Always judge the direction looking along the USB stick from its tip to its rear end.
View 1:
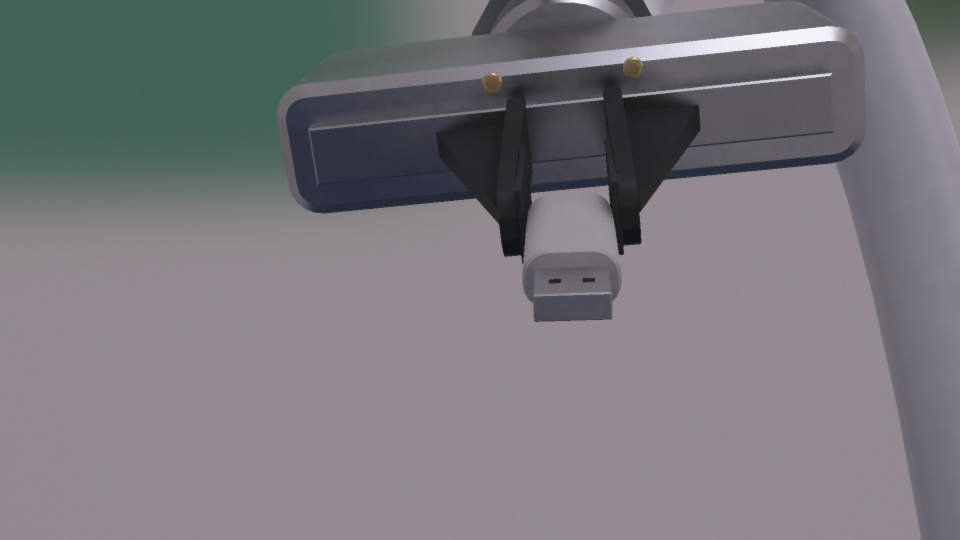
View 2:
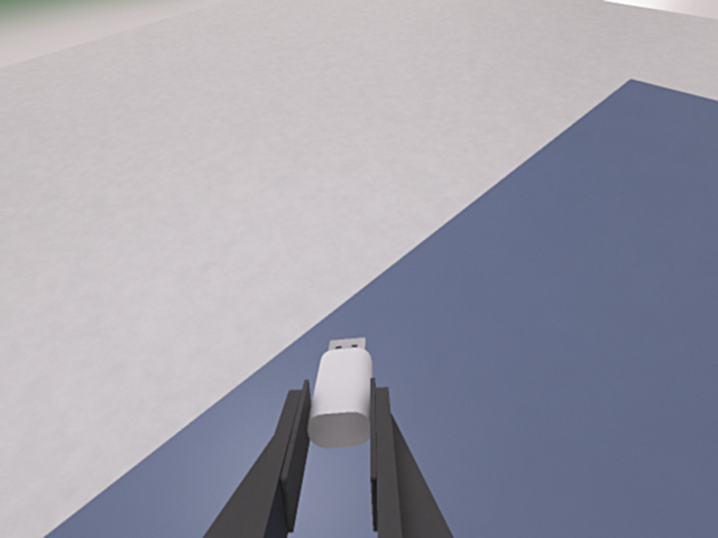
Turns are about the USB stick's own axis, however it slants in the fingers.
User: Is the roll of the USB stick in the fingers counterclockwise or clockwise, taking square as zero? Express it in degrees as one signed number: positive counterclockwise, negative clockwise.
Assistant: -3.5
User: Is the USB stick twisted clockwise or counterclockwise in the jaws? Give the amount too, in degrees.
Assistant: 3.5° clockwise
